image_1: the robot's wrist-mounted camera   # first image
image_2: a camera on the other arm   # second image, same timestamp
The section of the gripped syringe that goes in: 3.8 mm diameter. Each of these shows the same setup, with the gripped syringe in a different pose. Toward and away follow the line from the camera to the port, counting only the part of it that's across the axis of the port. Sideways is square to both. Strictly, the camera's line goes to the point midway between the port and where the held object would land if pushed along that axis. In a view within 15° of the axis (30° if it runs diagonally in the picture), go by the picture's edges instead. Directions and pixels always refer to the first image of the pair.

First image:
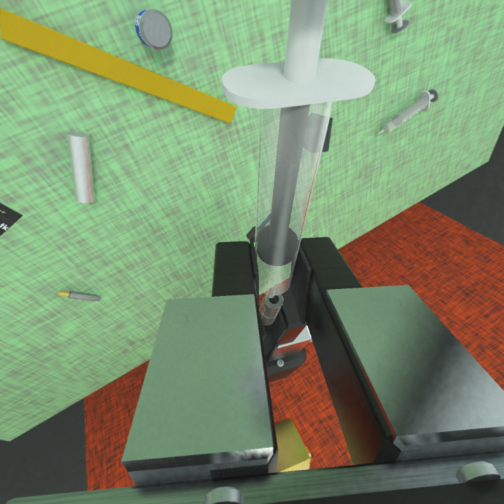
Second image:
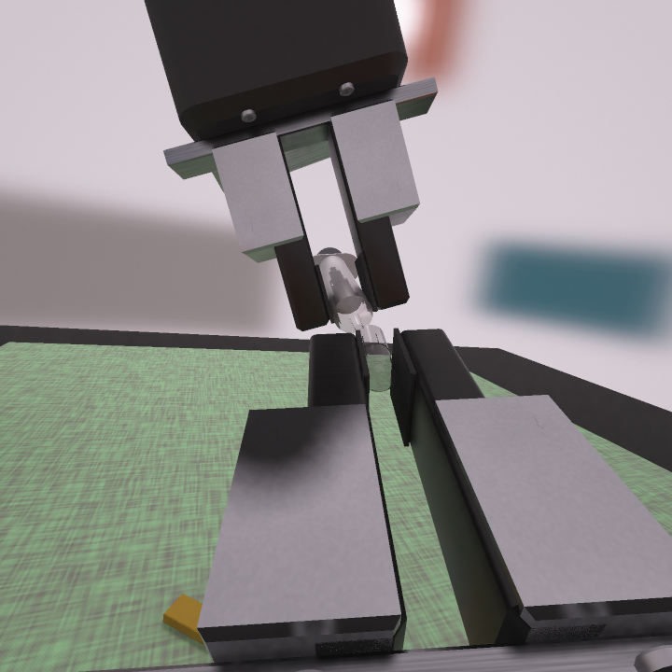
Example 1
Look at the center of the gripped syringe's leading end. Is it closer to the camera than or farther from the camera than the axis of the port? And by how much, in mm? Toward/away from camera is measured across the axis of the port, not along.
Closer, 1.9 mm

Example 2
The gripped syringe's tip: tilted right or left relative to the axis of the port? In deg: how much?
Right, 7 degrees

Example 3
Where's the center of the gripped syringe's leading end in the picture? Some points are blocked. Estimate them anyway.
[270, 295]

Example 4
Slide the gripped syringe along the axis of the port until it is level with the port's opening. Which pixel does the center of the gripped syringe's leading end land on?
[268, 300]

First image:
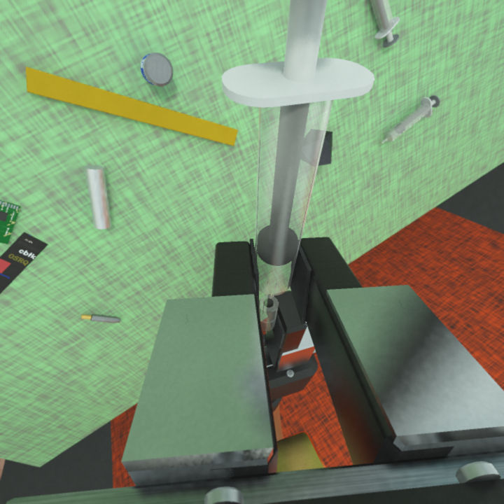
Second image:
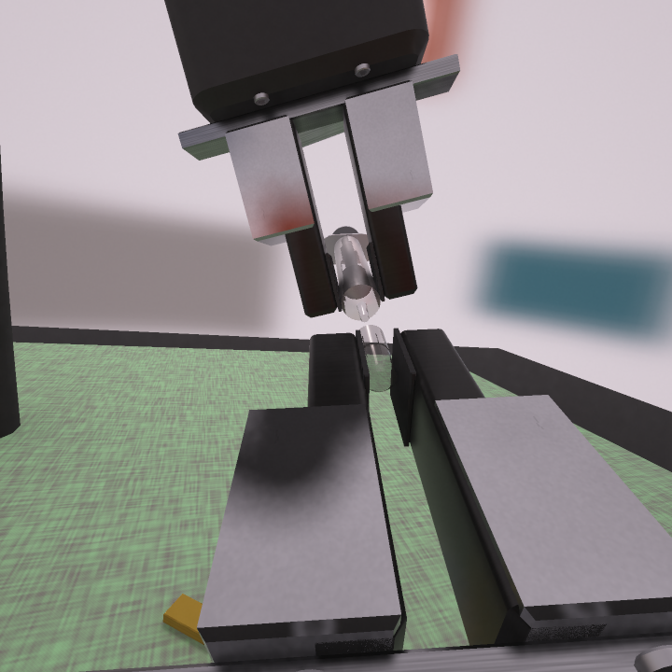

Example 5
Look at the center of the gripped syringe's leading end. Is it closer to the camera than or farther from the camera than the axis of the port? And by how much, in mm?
Closer, 1.7 mm

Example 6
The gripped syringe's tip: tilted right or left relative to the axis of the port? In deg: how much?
0 degrees

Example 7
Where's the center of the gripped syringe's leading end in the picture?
[270, 295]

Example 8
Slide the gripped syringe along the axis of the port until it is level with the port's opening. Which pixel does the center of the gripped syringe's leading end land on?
[268, 306]

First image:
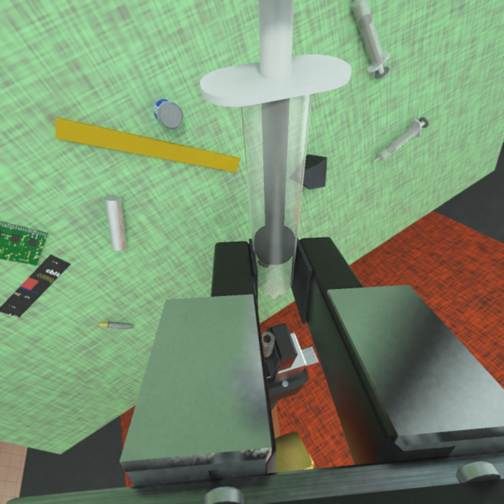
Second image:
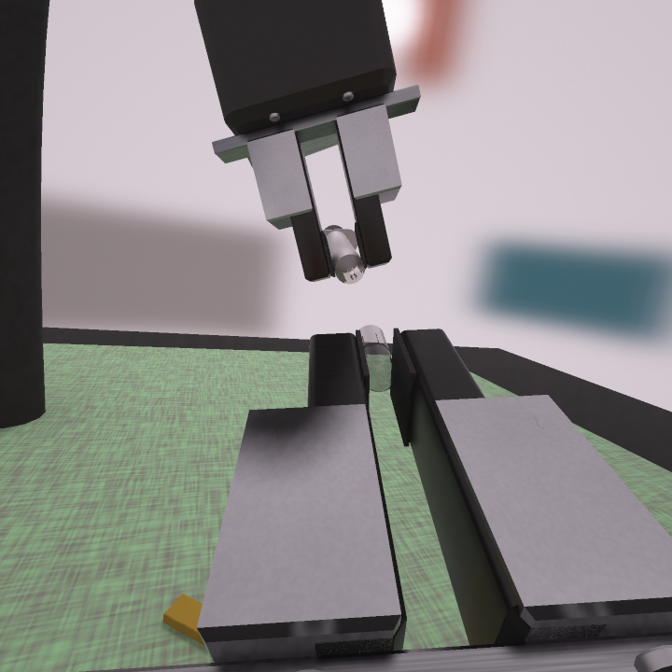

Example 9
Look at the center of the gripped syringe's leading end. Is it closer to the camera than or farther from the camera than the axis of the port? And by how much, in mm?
Farther, 0.2 mm

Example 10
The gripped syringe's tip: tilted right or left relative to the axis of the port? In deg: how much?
Right, 5 degrees

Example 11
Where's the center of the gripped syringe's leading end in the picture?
[274, 295]

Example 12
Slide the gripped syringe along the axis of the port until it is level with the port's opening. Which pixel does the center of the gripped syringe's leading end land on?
[266, 338]

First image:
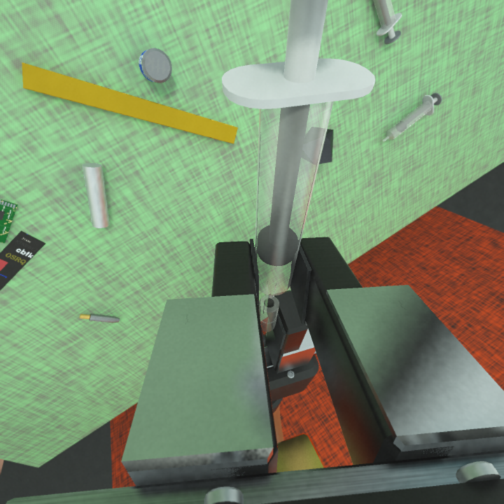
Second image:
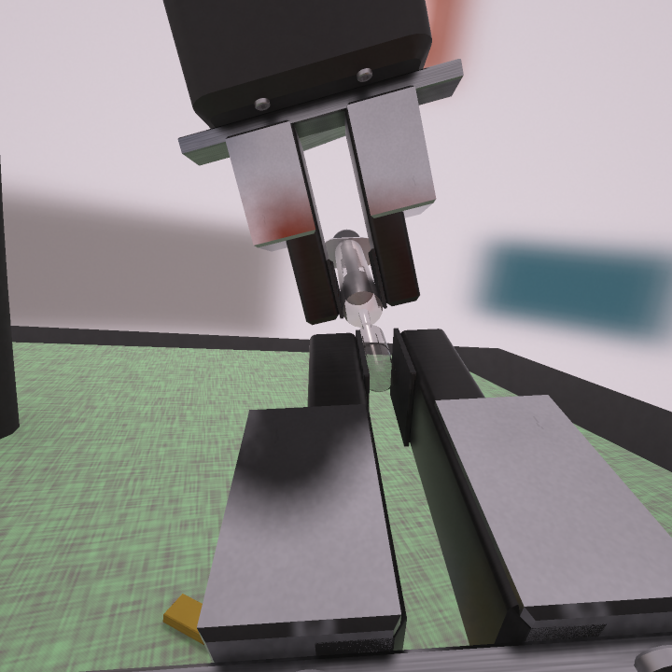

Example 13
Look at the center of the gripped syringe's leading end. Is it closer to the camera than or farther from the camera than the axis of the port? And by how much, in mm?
0.0 mm

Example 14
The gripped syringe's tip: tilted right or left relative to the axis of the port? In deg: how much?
0 degrees

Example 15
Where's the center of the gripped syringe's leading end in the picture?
[270, 295]

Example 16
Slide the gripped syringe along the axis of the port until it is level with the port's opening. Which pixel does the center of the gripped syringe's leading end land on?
[269, 302]
